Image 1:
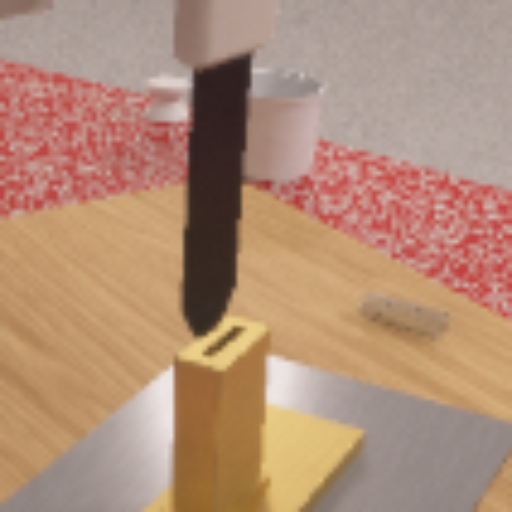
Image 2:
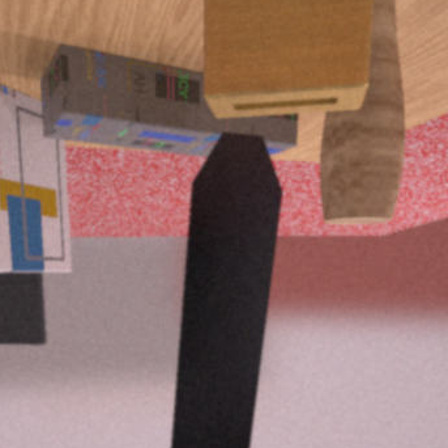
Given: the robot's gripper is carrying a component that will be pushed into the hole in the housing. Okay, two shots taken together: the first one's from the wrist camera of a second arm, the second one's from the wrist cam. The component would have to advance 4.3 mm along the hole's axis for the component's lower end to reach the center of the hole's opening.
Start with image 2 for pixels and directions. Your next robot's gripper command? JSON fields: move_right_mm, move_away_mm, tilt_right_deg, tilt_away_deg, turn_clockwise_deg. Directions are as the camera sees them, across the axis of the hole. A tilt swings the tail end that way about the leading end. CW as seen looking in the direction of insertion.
{"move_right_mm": 6.6, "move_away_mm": 0.2, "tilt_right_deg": 6, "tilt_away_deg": -4, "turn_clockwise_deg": -12}
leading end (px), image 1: (207, 333)
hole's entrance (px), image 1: (224, 340)
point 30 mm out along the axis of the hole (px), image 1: (231, 206)
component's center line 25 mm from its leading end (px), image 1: (212, 225)
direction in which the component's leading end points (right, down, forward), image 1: [-0.12, 0.83, 0.54]
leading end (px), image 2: (242, 134)
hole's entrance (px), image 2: (284, 104)
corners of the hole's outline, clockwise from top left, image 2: (232, 104), (338, 97), (337, 103), (234, 110)
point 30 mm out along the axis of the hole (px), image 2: (278, 296)
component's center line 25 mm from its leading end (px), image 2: (226, 290)
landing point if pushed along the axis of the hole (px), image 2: (243, 105)
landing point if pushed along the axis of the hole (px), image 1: (206, 351)
